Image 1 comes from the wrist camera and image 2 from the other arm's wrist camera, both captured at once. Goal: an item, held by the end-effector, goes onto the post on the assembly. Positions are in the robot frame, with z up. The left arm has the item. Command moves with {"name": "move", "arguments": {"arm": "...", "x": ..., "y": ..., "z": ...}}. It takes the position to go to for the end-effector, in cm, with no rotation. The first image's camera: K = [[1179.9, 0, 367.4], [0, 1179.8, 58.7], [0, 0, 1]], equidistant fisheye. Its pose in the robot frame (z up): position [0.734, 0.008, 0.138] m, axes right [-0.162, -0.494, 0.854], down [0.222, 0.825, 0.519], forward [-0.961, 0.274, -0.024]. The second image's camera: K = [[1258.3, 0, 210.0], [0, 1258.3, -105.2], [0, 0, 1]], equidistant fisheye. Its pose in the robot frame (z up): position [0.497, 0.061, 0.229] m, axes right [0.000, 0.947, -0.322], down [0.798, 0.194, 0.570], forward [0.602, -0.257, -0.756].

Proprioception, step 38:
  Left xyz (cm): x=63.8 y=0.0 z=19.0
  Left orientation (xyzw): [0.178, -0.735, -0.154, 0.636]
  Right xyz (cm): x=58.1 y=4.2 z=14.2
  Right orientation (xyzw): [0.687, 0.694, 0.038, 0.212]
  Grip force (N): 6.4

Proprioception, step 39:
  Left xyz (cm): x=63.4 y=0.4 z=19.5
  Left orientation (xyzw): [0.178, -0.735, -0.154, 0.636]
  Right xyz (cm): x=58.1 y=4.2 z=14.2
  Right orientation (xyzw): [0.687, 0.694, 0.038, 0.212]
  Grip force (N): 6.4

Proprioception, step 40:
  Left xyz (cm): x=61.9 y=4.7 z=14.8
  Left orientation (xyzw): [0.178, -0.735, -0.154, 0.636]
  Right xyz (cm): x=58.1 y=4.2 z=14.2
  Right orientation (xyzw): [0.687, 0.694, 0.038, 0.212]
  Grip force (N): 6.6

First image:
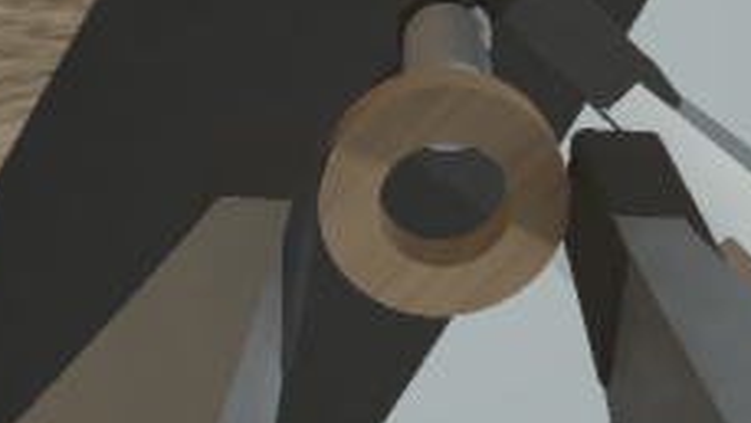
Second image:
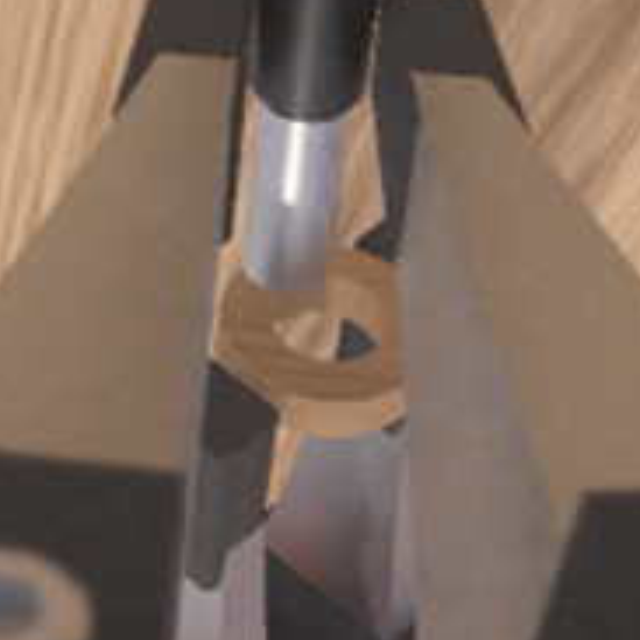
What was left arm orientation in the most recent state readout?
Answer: [0.178, -0.735, -0.154, 0.636]
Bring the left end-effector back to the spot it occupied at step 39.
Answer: {"name": "move", "arguments": {"arm": "left", "x": 63.4, "y": 0.4, "z": 19.5}}
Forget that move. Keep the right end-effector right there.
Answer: {"name": "move", "arguments": {"arm": "right", "x": 58.1, "y": 4.2, "z": 14.2}}
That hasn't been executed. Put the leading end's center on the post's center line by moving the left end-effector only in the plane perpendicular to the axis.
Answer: {"name": "move", "arguments": {"arm": "left", "x": 61.9, "y": 4.1, "z": 14.5}}
